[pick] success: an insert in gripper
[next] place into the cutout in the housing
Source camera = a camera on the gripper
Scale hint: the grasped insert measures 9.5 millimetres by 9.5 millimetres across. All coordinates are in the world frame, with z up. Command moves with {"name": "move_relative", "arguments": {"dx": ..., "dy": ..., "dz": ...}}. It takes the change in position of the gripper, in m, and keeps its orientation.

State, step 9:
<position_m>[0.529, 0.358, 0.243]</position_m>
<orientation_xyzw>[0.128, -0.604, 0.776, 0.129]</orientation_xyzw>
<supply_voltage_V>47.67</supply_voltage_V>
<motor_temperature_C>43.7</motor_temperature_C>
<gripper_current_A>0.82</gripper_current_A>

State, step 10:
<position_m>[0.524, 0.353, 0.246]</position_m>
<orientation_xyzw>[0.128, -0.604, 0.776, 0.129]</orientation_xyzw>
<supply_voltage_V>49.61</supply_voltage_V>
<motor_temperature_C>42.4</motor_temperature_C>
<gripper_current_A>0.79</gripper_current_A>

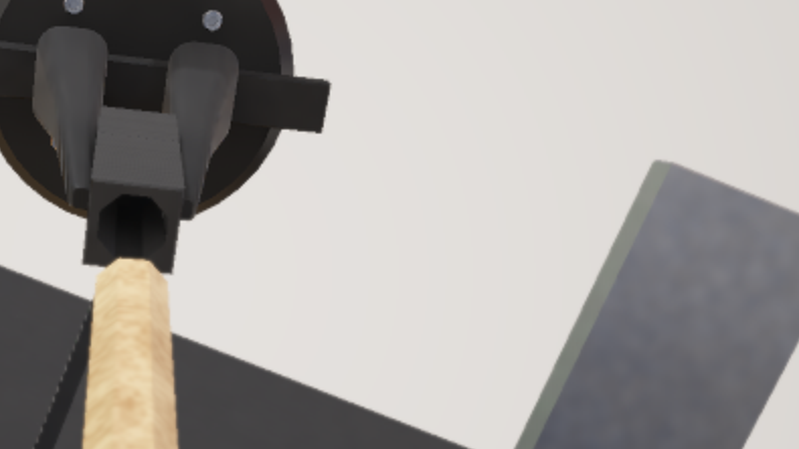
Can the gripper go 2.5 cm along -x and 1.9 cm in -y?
{"name": "move_relative", "arguments": {"dx": -0.025, "dy": -0.019, "dz": 0.000}}

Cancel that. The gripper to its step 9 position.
{"name": "move_relative", "arguments": {"dx": 0.005, "dy": 0.005, "dz": -0.003}}
